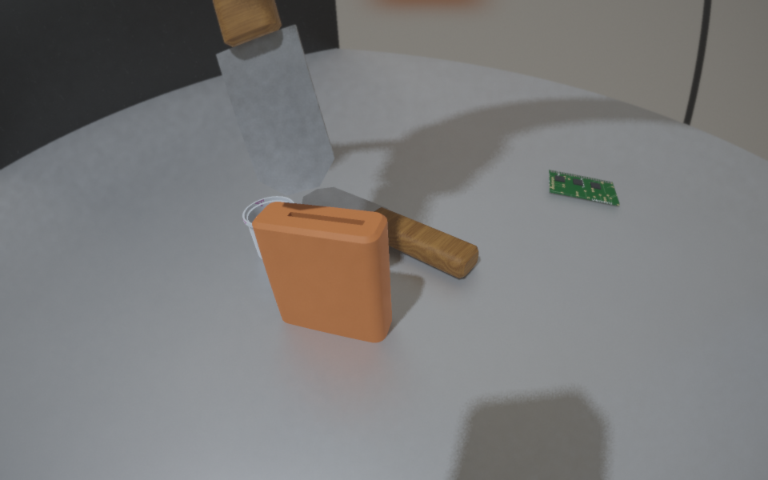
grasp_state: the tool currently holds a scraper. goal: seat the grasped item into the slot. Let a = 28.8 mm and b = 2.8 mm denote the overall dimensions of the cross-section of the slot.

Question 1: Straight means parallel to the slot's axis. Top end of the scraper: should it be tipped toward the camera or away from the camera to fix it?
toward
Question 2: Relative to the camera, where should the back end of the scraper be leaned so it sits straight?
Toward the camera
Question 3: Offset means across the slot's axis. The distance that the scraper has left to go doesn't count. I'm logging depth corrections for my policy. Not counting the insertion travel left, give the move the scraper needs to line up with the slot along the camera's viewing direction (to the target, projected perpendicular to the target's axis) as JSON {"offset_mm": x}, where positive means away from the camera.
{"offset_mm": -4.4}
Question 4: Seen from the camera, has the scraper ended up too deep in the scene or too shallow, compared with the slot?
Too deep
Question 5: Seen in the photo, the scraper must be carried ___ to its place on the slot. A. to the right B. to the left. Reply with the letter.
A
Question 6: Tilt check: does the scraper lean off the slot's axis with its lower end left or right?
Right
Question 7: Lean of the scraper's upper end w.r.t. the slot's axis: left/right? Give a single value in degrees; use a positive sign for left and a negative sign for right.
+9
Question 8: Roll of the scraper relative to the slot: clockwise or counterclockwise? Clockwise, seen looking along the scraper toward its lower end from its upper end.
Counterclockwise
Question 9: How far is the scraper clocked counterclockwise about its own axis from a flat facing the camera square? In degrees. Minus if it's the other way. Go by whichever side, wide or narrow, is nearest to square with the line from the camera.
-16
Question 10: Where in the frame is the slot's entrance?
(324, 218)
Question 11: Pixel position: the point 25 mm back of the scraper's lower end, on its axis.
(279, 121)
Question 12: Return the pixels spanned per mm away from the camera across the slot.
1.5
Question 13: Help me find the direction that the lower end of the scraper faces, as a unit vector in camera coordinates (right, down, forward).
[0.24, 0.87, 0.44]
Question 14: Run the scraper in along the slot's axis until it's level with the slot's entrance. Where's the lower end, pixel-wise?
(307, 214)
